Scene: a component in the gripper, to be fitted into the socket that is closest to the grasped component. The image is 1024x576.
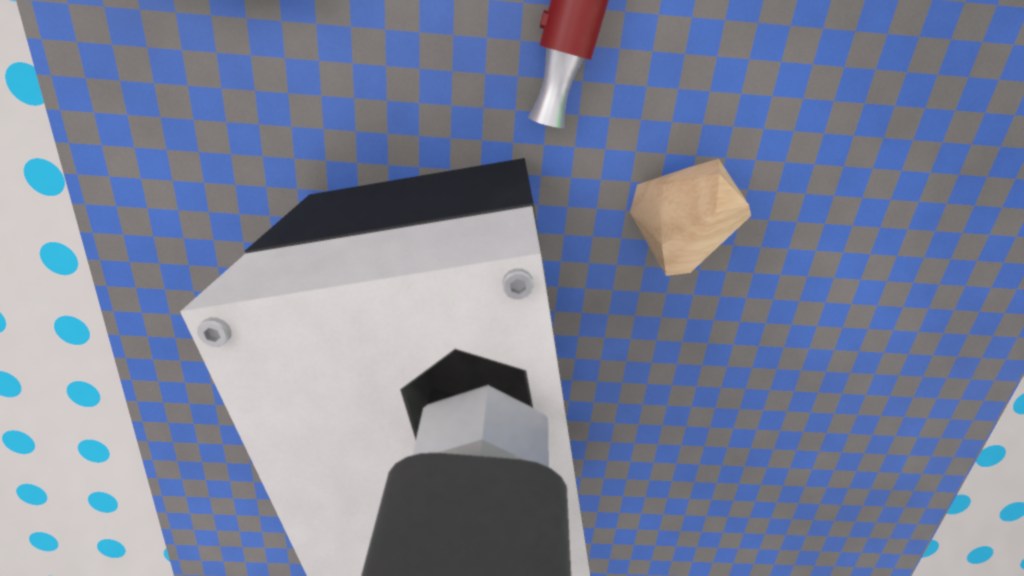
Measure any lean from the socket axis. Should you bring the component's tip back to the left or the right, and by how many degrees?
The left, 3°
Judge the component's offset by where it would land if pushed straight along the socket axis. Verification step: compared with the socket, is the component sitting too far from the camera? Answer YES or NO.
YES
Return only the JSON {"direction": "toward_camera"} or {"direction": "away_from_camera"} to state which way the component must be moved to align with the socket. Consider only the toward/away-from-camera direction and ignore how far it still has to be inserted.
{"direction": "toward_camera"}
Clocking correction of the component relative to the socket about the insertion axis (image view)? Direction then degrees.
CCW 14 deg
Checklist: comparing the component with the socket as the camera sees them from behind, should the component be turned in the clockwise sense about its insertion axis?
No
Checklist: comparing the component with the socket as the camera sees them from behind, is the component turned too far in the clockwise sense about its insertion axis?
Yes
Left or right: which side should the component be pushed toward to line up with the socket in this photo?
left
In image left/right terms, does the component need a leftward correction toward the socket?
Yes
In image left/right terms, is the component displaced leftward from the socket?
No
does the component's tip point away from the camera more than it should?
no
